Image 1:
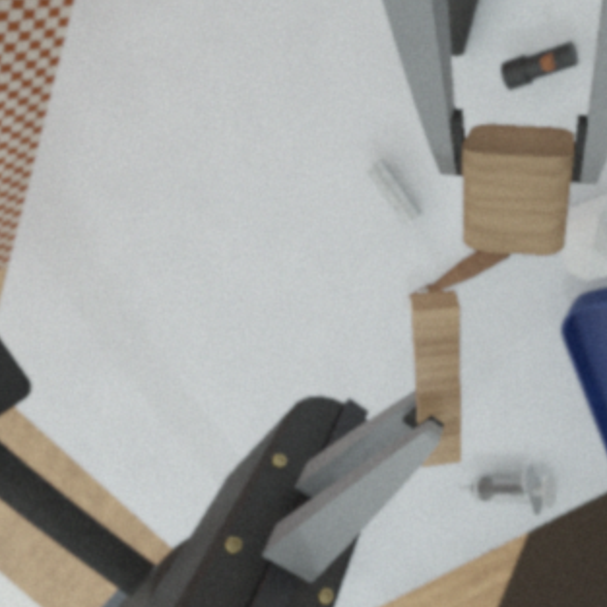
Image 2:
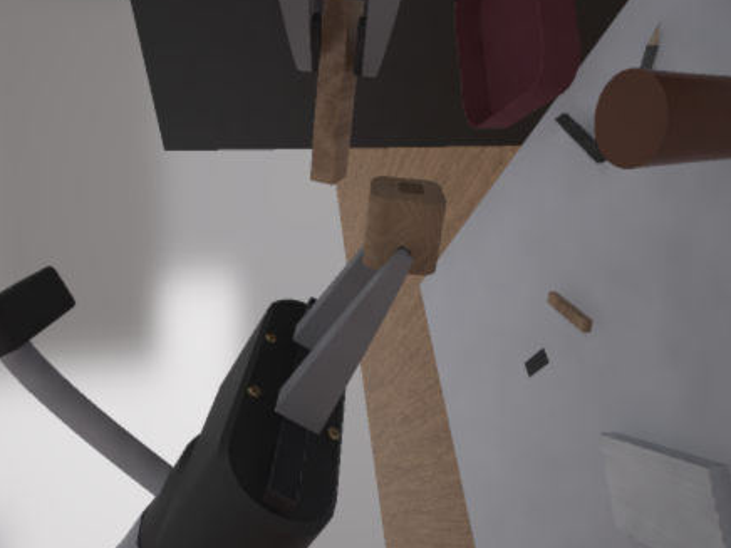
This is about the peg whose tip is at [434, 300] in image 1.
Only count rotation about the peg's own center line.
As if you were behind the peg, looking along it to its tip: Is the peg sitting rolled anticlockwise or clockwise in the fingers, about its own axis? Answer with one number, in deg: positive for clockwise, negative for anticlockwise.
19

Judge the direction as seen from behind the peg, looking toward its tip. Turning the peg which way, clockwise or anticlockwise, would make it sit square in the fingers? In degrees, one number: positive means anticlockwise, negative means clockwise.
19

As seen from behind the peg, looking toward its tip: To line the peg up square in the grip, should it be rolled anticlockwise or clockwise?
Anticlockwise

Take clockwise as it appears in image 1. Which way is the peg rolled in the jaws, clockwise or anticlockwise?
Anticlockwise
